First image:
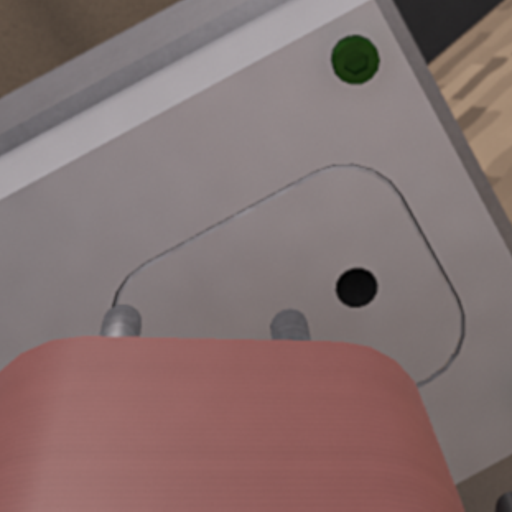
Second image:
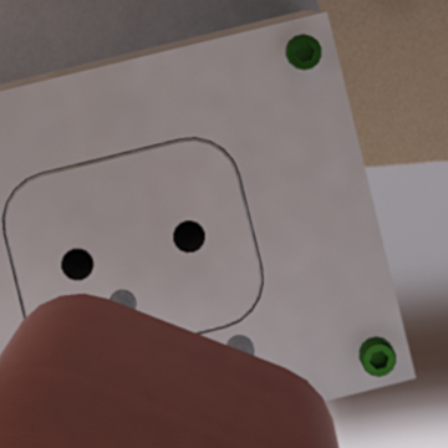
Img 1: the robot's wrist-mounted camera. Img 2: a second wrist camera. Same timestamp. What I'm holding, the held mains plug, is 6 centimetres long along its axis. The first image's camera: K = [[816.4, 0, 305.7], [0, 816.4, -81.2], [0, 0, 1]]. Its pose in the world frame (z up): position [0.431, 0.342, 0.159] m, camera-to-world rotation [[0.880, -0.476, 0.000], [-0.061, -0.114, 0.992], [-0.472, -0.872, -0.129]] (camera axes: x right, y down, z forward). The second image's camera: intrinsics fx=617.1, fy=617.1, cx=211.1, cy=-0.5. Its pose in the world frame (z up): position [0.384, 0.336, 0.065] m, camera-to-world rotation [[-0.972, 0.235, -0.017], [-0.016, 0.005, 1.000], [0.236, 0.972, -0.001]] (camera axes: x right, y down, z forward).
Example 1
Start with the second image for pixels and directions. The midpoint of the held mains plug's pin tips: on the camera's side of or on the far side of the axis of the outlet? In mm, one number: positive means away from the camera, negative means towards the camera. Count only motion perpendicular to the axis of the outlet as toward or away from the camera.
6.7
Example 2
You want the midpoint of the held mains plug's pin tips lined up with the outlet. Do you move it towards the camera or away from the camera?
Towards
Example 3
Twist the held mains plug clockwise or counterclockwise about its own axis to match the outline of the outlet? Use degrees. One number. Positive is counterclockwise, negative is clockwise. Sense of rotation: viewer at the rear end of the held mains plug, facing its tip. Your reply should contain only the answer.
33.7
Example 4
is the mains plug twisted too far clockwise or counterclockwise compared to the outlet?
clockwise
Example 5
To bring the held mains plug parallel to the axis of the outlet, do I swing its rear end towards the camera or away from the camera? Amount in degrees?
Towards, 1.4°
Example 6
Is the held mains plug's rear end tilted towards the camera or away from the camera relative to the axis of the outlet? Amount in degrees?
Away, 1.4°
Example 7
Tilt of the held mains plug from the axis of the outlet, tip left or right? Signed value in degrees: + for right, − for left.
3.2
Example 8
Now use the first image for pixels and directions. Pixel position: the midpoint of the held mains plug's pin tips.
(206, 322)
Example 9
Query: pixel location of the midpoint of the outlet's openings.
(290, 323)
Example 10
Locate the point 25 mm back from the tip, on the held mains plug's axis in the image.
(204, 491)
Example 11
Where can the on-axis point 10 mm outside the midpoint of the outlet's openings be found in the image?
(294, 376)
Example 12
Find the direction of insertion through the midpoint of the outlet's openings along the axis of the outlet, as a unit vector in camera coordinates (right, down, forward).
[-0.06, -0.11, 0.99]
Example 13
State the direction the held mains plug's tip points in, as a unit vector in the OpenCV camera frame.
[-0.11, -0.08, 0.99]
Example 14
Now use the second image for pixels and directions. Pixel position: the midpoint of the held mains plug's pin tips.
(181, 324)
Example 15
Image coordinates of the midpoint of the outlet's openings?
(133, 250)
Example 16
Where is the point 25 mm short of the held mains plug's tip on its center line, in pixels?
(160, 443)
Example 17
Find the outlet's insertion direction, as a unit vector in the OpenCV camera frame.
[-0.02, 0.01, 1.00]
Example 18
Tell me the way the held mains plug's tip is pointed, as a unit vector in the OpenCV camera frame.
[0.04, -0.01, 1.00]
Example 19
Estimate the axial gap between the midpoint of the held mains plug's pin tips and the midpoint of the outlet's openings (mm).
8.1 mm
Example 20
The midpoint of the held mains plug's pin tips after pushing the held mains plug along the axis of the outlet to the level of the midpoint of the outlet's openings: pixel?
(182, 299)
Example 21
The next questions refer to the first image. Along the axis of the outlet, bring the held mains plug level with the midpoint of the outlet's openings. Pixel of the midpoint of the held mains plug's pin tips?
(210, 283)
